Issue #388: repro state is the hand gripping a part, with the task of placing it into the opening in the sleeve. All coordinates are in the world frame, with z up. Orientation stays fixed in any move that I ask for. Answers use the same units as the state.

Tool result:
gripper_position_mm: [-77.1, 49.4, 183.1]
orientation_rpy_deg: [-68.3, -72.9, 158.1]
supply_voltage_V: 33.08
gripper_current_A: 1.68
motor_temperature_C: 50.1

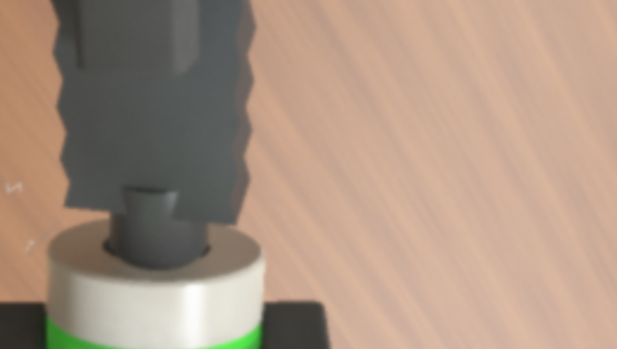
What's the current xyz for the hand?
[-77.1, 49.4, 183.1]

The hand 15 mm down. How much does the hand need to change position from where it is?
[0.0, 0.0, -15.0]

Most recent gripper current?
1.68 A
